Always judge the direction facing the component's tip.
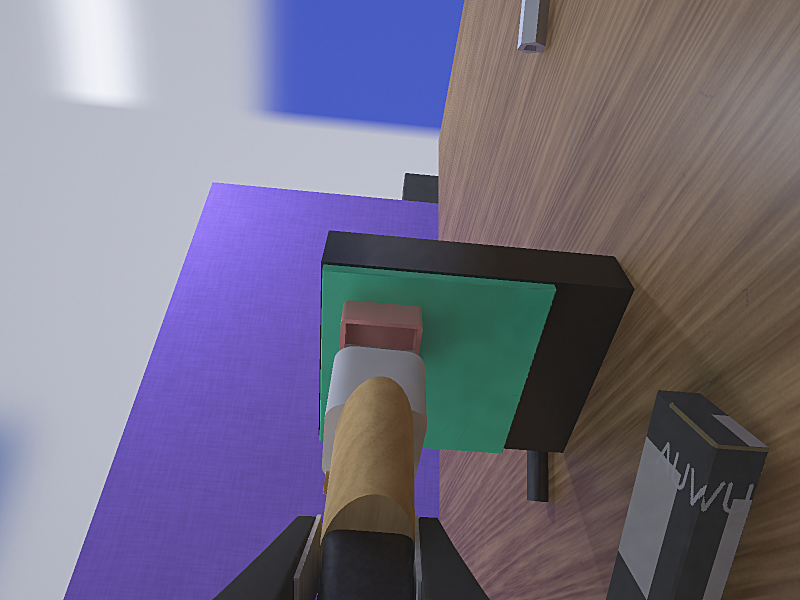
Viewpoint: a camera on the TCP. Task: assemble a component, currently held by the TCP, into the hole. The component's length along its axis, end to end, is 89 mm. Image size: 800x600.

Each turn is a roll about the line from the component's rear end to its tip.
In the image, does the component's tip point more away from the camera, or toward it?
away
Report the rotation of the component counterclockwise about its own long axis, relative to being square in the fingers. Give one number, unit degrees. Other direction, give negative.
7
